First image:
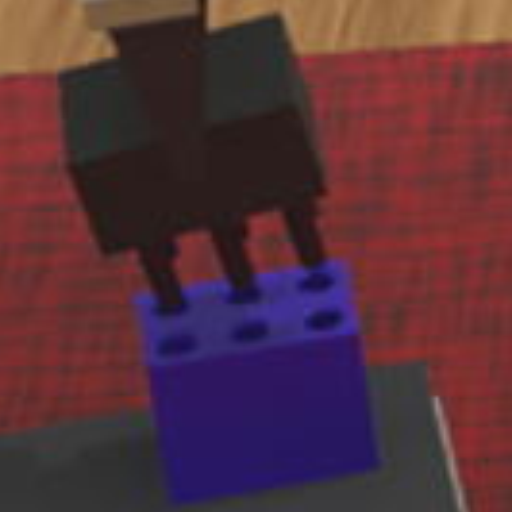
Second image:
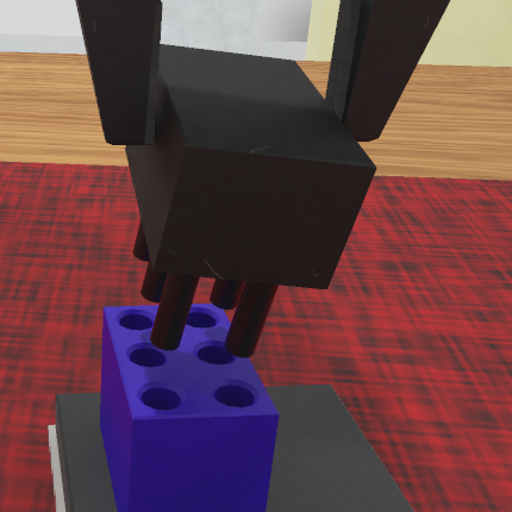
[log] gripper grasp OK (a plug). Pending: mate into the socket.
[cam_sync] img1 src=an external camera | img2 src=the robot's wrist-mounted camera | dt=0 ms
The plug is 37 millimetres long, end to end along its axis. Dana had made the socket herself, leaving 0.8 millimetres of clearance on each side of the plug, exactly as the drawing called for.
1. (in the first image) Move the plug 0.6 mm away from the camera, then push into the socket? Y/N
No. Tilt the plug's tail end 8.7 degrees right and 7.7 degrees away from the camera, pivoting on its bottom. Then make that move, and push it straight in.
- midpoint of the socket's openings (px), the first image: [246, 311]
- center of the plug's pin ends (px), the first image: [239, 257]
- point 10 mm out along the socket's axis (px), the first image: [238, 260]
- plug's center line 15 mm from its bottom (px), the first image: [214, 190]
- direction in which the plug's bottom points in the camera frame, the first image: [0.16, 0.75, 0.64]
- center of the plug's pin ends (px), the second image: [188, 297]
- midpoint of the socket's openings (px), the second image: [181, 353]
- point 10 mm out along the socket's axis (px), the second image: [185, 303]
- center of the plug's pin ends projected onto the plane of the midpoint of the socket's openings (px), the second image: [184, 352]
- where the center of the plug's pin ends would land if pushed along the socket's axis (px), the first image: [248, 312]
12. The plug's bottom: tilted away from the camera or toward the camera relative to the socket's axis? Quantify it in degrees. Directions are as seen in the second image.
away, 6.6 degrees
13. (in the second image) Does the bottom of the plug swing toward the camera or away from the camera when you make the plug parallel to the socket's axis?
toward
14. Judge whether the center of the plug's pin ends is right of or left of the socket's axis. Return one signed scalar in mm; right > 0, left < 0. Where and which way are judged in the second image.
0.5
